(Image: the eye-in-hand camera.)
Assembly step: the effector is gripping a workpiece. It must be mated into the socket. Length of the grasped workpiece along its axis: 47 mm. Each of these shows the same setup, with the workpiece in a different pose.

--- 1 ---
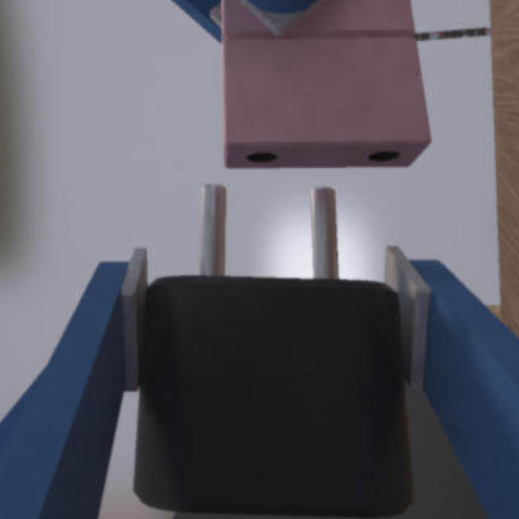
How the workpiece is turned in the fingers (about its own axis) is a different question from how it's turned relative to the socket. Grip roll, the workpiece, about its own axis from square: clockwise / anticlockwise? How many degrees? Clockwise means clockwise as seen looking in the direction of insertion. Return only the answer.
0 degrees
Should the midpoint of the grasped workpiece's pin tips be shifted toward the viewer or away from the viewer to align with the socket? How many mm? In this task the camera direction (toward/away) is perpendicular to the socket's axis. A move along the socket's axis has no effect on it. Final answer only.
Toward, 12.2 mm
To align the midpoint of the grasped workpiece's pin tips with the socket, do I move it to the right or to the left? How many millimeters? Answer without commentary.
Right, 9.2 mm
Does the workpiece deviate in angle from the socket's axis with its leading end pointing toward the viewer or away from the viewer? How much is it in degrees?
0 degrees
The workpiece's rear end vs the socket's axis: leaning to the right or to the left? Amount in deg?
Left, 2 degrees
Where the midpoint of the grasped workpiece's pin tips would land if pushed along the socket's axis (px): (268, 182)

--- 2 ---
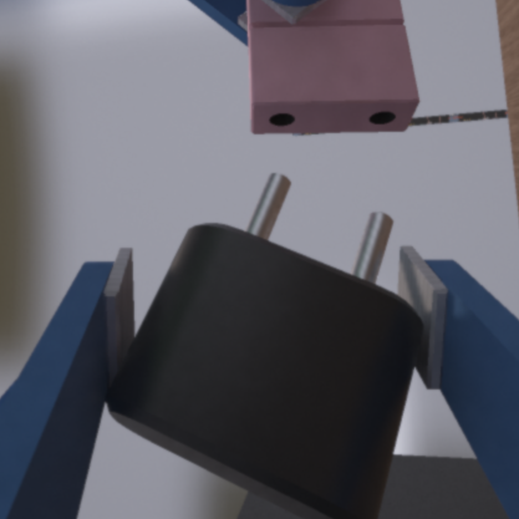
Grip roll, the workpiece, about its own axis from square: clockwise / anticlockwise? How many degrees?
Clockwise, 1 degree
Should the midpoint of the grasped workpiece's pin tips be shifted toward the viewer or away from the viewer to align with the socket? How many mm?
Toward, 1.0 mm
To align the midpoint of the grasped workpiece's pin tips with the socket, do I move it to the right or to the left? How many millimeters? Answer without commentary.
Right, 1.7 mm
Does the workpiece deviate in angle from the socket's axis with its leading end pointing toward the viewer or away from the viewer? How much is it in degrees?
Away, 9 degrees
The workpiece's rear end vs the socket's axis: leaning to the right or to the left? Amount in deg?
Left, 22 degrees
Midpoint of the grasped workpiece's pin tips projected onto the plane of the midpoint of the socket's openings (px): (323, 122)

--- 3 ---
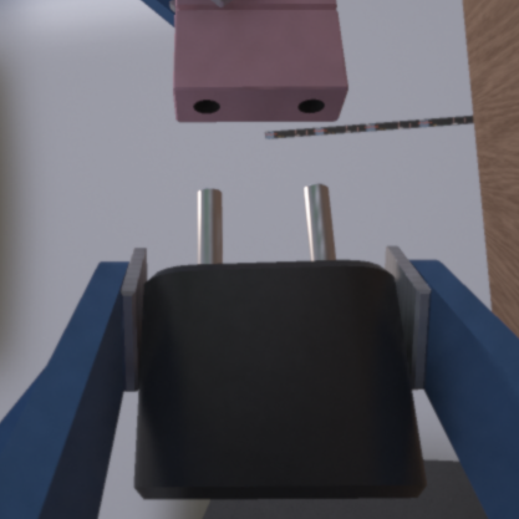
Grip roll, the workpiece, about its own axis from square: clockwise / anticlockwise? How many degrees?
Anticlockwise, 5 degrees
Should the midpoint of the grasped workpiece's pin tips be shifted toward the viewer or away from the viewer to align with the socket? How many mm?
Toward, 6.6 mm
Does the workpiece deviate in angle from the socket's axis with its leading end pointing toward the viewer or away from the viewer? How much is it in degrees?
0 degrees
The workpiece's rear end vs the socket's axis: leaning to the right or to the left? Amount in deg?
0 degrees
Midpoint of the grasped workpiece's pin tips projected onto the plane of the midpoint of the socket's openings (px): (259, 124)

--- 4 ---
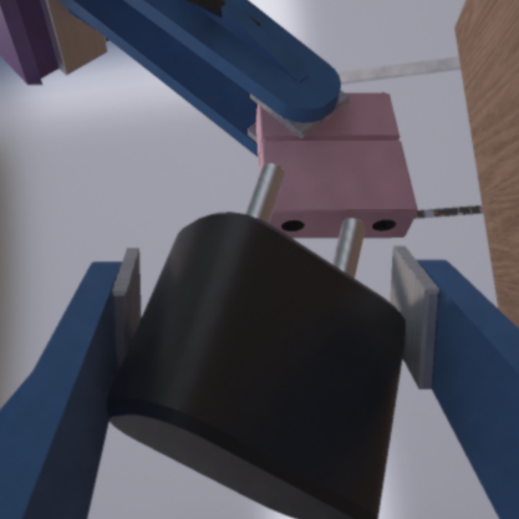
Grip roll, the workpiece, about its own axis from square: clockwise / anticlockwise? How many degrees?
Clockwise, 31 degrees
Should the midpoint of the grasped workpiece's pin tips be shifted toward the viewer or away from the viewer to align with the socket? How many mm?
Away, 18.7 mm
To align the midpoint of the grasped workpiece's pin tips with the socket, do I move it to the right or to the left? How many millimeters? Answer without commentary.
Right, 3.7 mm
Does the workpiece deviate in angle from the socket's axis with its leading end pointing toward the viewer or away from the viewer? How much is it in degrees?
Away, 5 degrees
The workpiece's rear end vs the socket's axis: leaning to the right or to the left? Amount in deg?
Left, 19 degrees
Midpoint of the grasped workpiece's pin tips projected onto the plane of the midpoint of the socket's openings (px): (312, 179)

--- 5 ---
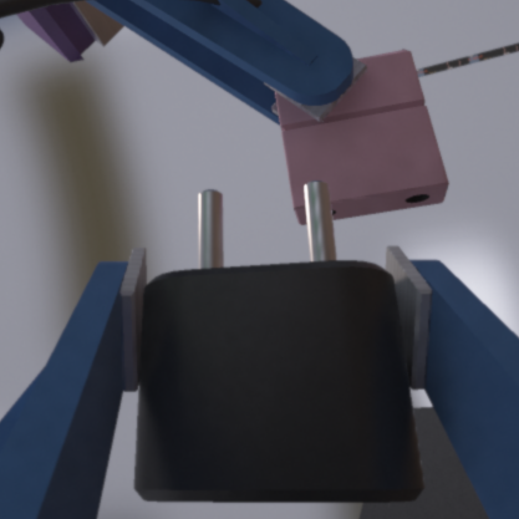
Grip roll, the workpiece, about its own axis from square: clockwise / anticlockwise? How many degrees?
Anticlockwise, 12 degrees
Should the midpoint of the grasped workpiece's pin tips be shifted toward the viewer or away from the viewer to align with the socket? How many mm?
Away, 22.4 mm
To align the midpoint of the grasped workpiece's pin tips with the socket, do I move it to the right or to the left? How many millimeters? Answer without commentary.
Right, 19.4 mm
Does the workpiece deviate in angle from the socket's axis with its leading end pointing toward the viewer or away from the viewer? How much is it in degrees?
Away, 2 degrees
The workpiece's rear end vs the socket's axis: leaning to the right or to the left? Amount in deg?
Left, 5 degrees
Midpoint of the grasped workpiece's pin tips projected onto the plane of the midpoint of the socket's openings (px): (262, 183)

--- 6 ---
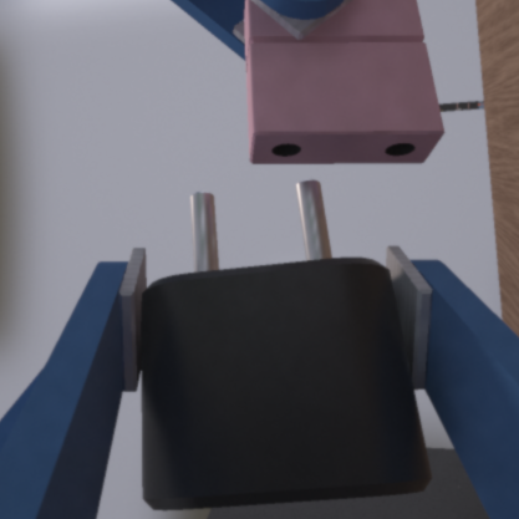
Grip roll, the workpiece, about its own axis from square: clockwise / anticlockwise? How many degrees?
Anticlockwise, 8 degrees
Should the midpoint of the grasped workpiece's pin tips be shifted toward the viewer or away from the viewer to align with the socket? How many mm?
Toward, 7.7 mm
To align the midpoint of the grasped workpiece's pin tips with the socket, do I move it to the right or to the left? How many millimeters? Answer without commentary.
Right, 15.7 mm
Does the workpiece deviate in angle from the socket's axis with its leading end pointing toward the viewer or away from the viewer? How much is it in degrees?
Toward, 1 degree
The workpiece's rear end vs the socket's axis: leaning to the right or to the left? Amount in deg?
Right, 3 degrees
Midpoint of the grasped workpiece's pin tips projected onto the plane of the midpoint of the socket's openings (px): (253, 174)
